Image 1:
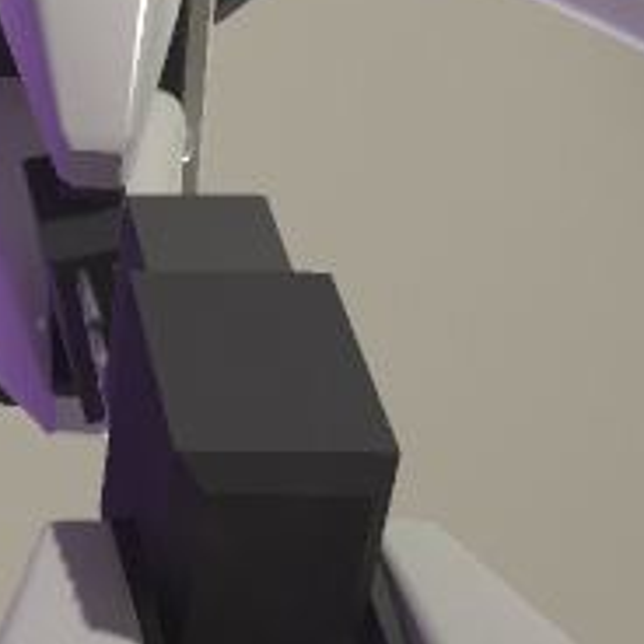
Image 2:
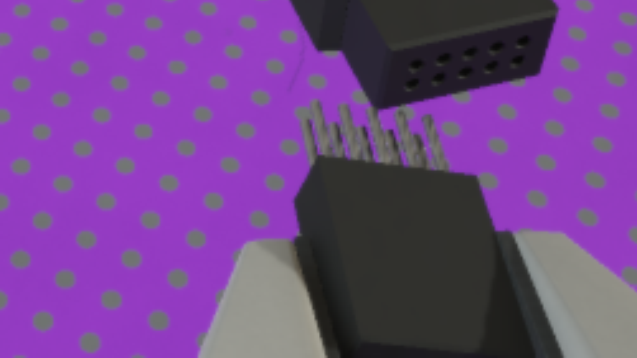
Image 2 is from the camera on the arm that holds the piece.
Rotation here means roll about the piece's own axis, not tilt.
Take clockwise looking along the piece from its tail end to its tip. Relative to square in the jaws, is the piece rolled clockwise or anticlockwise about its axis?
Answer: clockwise

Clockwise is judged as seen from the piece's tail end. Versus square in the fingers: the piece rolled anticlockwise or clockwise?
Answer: clockwise

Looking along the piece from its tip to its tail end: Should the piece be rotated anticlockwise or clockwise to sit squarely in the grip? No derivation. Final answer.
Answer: clockwise

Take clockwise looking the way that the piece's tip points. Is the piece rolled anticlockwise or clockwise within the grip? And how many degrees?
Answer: clockwise, 14°
